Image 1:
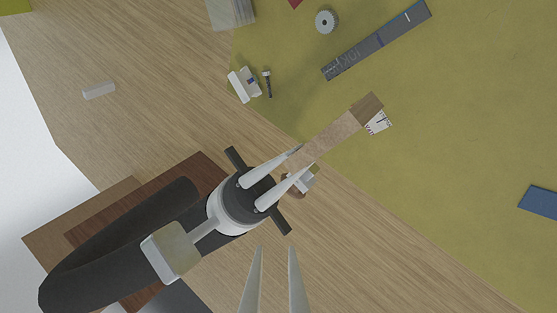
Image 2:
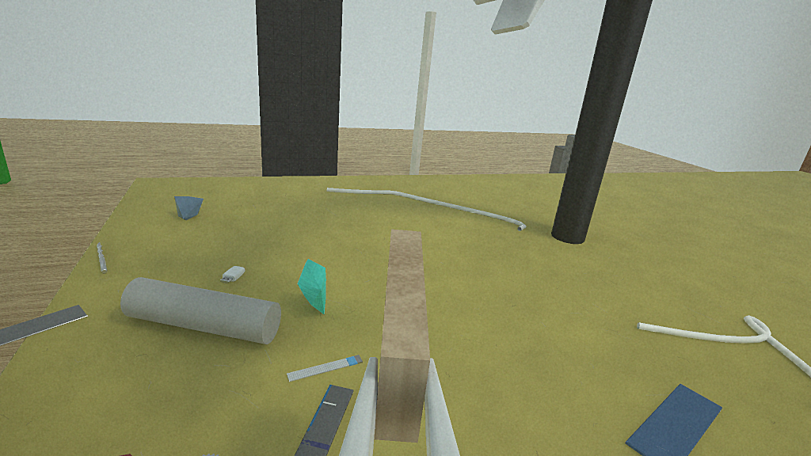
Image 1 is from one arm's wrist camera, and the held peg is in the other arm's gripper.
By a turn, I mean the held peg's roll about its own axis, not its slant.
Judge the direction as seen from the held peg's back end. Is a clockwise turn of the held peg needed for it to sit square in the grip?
No
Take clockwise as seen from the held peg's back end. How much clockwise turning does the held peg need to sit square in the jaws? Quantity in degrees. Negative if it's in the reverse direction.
-4
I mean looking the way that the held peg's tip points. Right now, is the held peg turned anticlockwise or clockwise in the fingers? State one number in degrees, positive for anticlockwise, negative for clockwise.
-4
